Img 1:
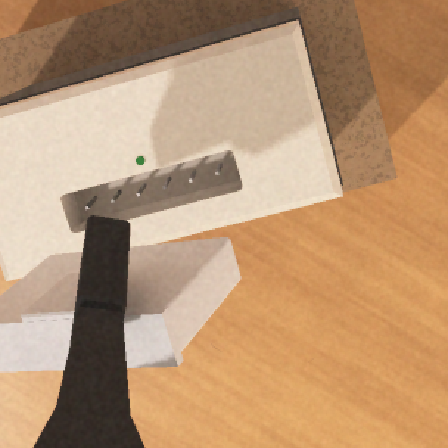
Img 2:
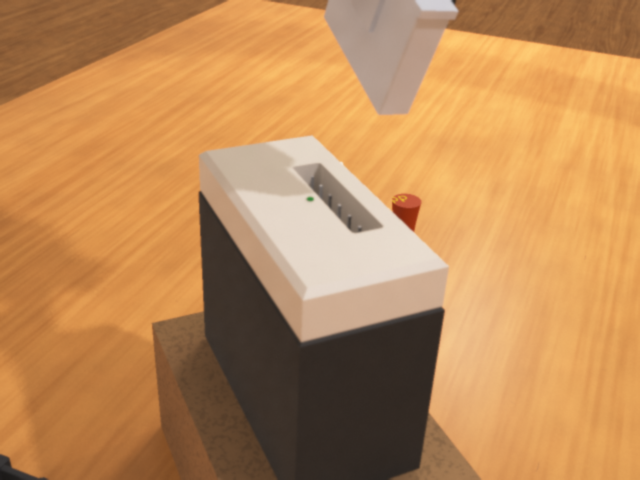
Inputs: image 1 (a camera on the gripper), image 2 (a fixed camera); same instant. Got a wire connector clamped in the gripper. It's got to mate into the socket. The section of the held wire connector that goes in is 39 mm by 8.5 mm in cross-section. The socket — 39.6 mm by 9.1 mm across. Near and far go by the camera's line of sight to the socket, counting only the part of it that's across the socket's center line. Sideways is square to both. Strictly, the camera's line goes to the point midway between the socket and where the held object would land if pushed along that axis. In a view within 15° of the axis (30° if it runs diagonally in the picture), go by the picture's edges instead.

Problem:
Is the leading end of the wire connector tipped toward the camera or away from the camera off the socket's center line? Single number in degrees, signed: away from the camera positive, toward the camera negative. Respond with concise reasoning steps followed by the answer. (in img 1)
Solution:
Leading end at (140, 266)
20 mm back along its center line: (88, 317)
If it were straight, that would be at (122, 302)
The difference has a component of 33.3 px away from the camera
At about 5.61 px/mm, that's 33.3 / 5.61 = 5.9 mm
Its tail end leans asin(5.9 / 20) = 17° that way, so its leading end points toward the camera
So: -17

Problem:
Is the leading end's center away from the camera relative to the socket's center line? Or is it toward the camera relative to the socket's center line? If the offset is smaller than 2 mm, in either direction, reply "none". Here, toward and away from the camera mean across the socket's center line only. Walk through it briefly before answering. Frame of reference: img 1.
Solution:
Img 1: leading end at (140, 266), socket at (150, 192)
Img 2: leading end at (363, 63), socket at (335, 195)
Let g be the gap along the axis, d the offset away from img 1's camera, and s the offset to the right in img 1
s ≈ 5.6 mm
In img 1 it looks 12.5 mm out along the axis: 0.26 g + 0.96 d - 0.05 s = 12.5
In img 2 it looks 33.3 mm out along the axis: 0.88 g - 0.14 d + 0.45 s = 33.3
Solving: g = 35.6 mm, d = 3.7 mm
So: Away

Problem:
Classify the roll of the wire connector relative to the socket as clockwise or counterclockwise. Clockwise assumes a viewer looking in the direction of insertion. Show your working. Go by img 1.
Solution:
Across its leading end, its midline runs from (134, 245) to (147, 287)
Matched to the socket, that would run from (133, 245) to (148, 287)
So it's rolled about 2° clockwise
So: Clockwise

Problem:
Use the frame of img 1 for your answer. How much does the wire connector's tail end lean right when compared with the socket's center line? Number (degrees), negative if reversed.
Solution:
-11

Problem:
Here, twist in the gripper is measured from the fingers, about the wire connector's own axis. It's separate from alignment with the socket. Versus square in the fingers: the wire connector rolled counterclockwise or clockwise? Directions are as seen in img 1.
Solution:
Counterclockwise

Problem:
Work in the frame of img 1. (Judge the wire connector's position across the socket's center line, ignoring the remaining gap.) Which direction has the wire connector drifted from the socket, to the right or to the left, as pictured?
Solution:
It has drifted to the right.

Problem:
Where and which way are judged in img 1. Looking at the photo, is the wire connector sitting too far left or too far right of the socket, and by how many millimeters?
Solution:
Too far right, 5.6 mm
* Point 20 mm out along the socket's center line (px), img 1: (136, 215)
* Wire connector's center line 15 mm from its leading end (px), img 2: (382, 12)
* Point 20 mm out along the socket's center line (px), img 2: (339, 126)
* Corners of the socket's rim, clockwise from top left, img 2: (291, 166), (320, 162), (385, 227), (352, 234)
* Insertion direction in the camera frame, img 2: [-0.04, 0.85, 0.52]
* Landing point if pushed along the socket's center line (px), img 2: (354, 189)
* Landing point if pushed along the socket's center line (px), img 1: (164, 218)

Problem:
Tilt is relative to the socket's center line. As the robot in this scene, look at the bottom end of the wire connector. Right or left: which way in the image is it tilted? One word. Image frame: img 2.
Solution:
left

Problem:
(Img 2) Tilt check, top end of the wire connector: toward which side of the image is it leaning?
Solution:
Right
